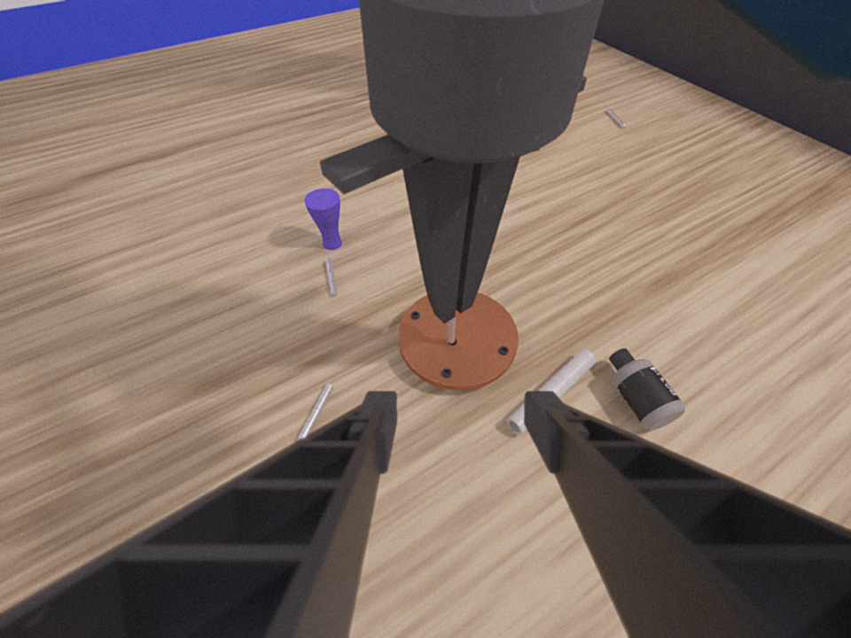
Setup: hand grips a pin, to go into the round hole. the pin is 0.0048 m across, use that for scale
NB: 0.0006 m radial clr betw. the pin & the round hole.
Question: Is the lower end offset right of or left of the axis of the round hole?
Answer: left

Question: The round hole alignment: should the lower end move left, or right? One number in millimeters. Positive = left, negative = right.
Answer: -1.1

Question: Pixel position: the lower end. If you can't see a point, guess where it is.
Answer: (450, 340)

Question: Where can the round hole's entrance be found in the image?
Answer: (452, 341)

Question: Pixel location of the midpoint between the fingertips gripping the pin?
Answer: (453, 312)

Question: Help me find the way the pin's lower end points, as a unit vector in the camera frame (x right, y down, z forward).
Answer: [0.03, 0.64, 0.77]

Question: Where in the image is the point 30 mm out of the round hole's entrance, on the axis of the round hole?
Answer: (454, 312)

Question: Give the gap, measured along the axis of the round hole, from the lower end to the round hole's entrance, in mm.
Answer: 2.6 mm

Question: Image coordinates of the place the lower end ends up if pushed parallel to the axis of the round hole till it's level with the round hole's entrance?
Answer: (450, 343)
